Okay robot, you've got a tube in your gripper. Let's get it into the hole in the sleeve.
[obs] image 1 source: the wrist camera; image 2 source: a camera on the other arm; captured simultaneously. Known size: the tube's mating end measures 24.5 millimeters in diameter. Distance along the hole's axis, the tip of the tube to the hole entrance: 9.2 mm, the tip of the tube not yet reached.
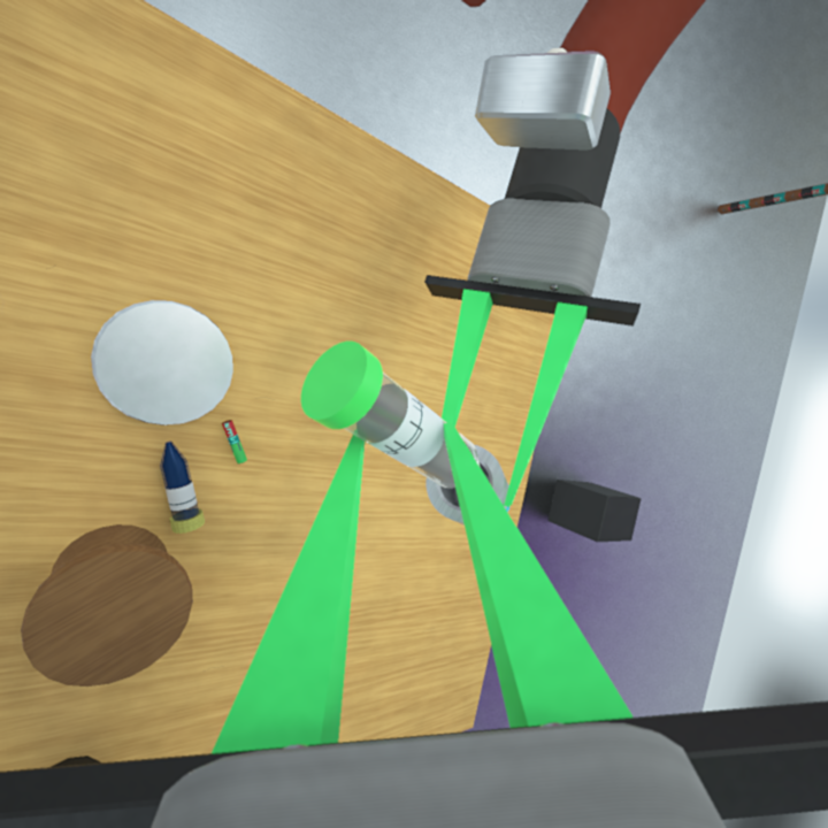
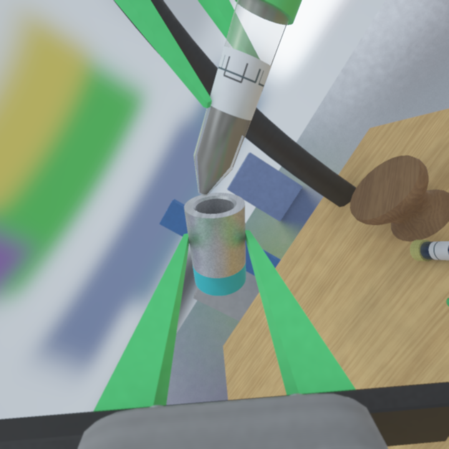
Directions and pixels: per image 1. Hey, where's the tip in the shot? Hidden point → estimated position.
(476, 477)
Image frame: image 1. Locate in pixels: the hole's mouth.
(464, 481)
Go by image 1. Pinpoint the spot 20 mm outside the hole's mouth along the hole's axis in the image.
(457, 475)
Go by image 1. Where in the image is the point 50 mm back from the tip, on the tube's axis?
(420, 439)
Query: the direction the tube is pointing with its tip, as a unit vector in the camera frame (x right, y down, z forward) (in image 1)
[0.56, 0.42, 0.71]
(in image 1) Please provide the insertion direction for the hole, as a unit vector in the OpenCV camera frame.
[0.26, 0.29, 0.92]
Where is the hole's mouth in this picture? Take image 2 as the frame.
(214, 204)
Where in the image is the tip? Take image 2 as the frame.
(203, 193)
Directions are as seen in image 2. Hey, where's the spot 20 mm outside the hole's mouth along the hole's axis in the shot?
(212, 175)
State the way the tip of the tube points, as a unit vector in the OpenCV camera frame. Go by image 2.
[-0.33, 0.80, 0.50]
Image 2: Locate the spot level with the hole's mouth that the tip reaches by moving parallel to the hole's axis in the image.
(204, 206)
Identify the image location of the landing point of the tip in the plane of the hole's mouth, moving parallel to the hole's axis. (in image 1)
(478, 480)
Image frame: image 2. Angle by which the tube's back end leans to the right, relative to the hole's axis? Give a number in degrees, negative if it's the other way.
22.0
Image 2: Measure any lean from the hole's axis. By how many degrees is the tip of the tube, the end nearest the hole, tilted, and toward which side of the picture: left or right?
22.0° to the left
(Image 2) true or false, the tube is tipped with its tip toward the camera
false
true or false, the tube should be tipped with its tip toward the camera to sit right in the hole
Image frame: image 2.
true
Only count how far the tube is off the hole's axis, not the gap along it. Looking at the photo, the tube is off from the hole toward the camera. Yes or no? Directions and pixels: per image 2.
Yes
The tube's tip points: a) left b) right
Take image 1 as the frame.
b
